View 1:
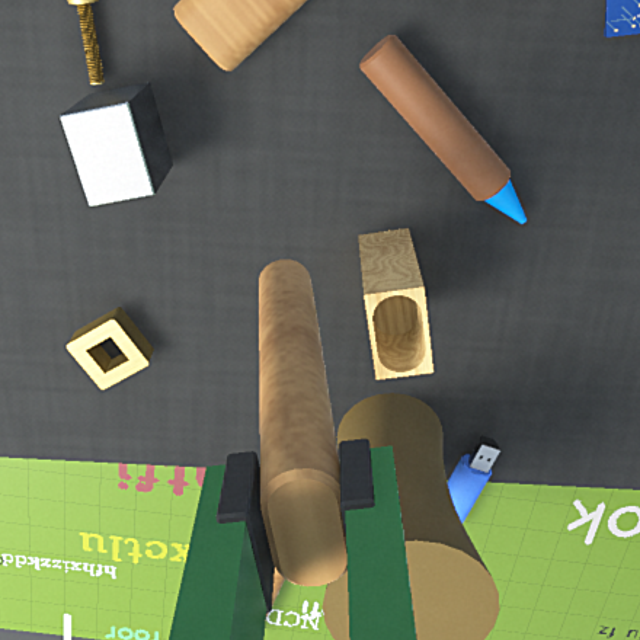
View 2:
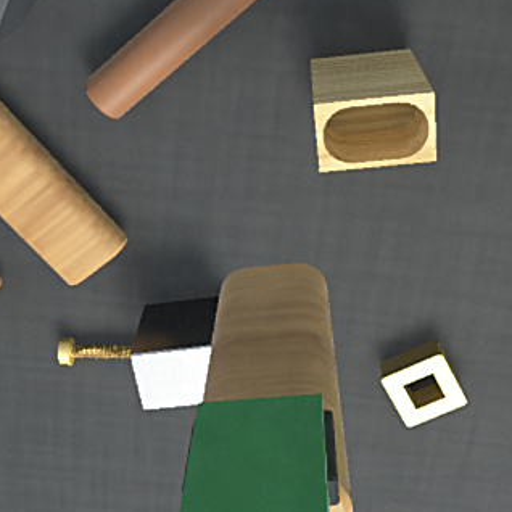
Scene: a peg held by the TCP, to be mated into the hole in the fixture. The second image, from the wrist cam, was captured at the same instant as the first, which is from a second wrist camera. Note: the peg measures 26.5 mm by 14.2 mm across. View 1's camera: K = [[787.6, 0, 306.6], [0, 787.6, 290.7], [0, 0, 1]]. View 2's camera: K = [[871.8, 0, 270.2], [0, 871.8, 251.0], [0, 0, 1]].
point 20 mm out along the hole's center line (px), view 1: (405, 367)
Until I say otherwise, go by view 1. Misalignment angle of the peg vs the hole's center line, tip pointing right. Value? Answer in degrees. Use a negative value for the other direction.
-4.6
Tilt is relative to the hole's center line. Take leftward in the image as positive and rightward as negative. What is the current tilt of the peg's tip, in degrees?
4.6°
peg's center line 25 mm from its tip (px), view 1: (292, 347)
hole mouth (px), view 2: (375, 133)
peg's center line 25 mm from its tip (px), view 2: (272, 333)
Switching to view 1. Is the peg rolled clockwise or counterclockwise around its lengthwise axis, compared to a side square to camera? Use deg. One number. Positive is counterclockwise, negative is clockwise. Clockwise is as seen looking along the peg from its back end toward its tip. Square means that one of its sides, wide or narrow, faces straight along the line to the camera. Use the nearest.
+5.0
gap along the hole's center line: 26.8 mm
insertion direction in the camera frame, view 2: [0.02, -0.43, 0.90]
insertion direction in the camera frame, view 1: [0.02, -0.43, 0.90]
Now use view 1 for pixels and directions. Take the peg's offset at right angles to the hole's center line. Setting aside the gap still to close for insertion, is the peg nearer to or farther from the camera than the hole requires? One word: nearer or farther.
nearer
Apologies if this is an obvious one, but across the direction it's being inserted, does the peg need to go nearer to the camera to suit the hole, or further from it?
further
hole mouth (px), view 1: (399, 334)
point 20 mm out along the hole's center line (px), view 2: (382, 158)
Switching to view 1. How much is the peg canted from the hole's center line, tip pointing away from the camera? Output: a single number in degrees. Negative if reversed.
-0.6
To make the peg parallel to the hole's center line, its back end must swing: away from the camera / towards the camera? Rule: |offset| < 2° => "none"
none
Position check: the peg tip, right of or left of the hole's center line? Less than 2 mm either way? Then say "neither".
left
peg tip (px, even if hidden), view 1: (288, 301)
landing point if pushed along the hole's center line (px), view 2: (275, 244)
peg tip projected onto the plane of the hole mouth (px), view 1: (292, 263)
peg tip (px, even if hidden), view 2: (273, 289)
